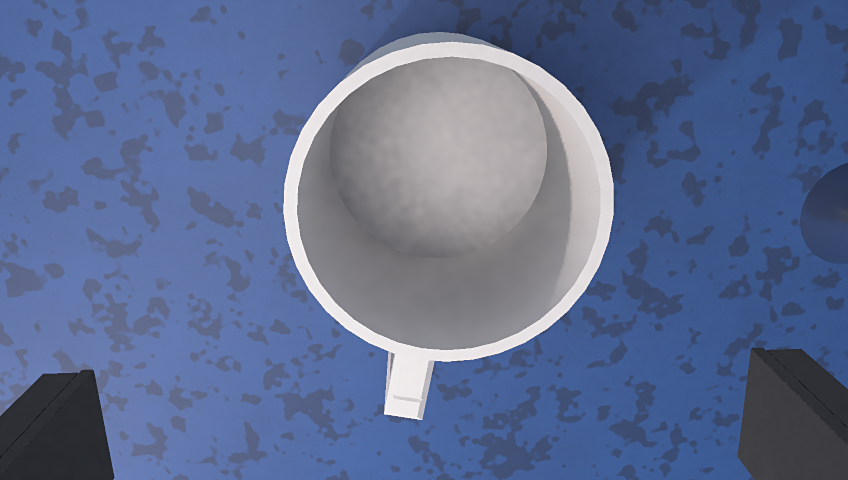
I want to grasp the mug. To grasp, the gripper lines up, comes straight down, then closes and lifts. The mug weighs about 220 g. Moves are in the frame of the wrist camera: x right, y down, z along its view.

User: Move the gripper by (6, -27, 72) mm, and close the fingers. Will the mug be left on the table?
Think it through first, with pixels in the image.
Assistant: Open fingertips: (258, 243) and (639, 230)
Their height above the table: 89 mm
Way in: clear.
Between the pads: nothing. They close 8 mm short of it.
Answer: Yes.
